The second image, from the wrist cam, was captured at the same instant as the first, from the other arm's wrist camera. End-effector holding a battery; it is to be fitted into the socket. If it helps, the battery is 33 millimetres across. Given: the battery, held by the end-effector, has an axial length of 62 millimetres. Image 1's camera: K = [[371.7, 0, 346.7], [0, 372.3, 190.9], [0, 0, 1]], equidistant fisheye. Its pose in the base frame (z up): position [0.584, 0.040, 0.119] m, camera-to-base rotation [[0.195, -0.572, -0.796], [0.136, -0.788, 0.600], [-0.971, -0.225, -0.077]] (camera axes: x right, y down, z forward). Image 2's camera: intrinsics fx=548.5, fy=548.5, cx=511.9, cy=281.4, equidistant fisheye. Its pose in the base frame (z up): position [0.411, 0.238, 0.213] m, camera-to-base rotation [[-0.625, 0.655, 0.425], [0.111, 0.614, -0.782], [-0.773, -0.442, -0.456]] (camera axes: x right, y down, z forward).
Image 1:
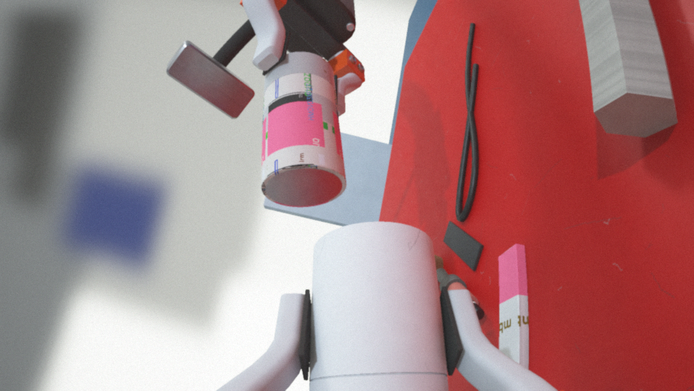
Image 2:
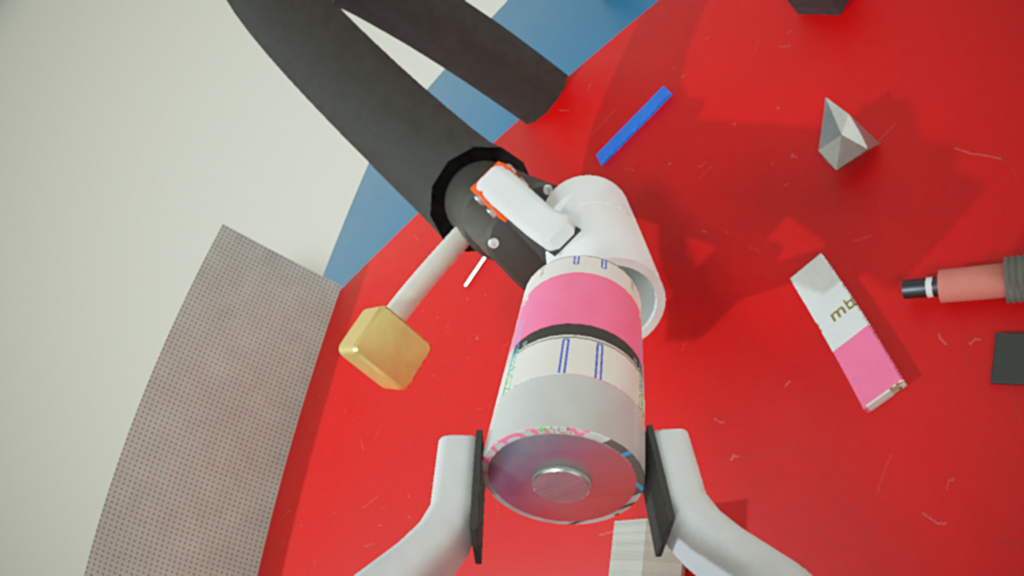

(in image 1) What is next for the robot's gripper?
Swing the battery's tail end 6 degrees to the right and 7 degrees further from the camera, pivoting on its leading end. Shift the battery 25.1 mm to the right and 3.6 mm nearer to the camera. Then guide it straight in.
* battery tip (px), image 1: [304, 188]
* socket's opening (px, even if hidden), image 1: [373, 252]
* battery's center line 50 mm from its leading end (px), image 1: [299, 93]
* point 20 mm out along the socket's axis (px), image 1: [371, 202]
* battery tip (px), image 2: [582, 305]
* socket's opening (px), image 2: [609, 307]
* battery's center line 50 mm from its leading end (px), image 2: [566, 441]
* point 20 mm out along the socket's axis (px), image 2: [617, 343]
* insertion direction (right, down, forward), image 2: [0.00, -0.54, 0.84]
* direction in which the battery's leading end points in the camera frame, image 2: [0.16, -0.54, 0.82]
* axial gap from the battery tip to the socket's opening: 28.5 mm
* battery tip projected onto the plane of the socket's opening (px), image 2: [573, 254]
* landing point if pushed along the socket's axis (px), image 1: [299, 256]
